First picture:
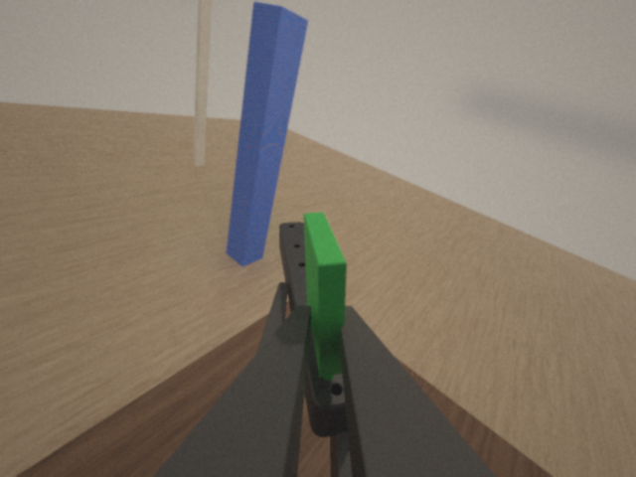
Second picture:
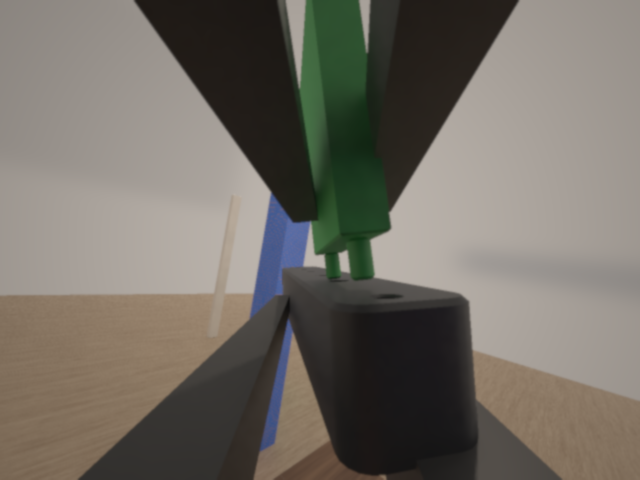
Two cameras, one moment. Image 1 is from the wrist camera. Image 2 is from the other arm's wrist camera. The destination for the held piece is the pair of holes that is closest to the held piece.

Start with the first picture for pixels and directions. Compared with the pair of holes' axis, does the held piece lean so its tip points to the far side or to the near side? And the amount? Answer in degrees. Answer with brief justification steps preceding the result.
If it were straight, the held piece would be seen about 38° from end-on
It's seen about 42° from end-on
Its back end leans 42 - 38 = 4° to the far side, so its tip points to the near side
=> near side, 4°

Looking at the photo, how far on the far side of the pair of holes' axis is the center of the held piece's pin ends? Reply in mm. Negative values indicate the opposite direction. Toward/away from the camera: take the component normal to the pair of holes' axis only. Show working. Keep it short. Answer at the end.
The first picture: tip at (322, 346), pair of holes at (327, 355)
The second picture: tip at (345, 279), pair of holes at (356, 286)
Let g be the gap along the axis, d the offset away from the first picture's camera, and s the offset to the right in the first picture
s ≈ -2.5 mm
In the first picture it looks 3.4 mm out along the axis: 0.6 g + 0.8 d + 0.01 s = 3.4
In the second picture it looks 1.7 mm out along the axis: 0.99 g + 0.12 d = 1.7
Solving: g = 1.3 mm, d = 3.3 mm
=> +3.3

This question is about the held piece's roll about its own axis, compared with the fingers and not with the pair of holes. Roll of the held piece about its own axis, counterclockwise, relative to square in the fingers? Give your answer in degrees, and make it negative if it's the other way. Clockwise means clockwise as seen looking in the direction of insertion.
+9

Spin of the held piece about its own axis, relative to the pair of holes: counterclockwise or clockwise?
clockwise

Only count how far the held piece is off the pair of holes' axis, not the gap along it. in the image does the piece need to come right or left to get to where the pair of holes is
right

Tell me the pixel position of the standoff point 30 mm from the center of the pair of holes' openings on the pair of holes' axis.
(333, 304)

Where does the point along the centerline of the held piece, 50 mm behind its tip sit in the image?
(321, 246)

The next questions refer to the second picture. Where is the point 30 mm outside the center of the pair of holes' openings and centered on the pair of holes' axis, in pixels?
(349, 146)

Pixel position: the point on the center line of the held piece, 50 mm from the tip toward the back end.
(320, 73)

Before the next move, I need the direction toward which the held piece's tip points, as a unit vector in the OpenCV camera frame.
[0.11, 0.99, -0.12]

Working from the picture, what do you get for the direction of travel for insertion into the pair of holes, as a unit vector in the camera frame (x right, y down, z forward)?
[0.04, 1.00, -0.06]

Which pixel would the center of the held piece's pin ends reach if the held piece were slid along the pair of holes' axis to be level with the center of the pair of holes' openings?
(345, 285)

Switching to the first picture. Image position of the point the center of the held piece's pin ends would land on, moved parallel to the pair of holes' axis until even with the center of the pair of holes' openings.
(322, 348)

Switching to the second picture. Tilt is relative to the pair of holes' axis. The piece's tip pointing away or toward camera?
toward

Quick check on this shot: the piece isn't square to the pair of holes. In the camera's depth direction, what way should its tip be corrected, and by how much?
Away from the camera, 3°

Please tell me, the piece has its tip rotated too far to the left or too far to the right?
Too far to the right.

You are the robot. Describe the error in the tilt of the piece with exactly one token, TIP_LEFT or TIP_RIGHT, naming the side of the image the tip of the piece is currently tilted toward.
TIP_RIGHT
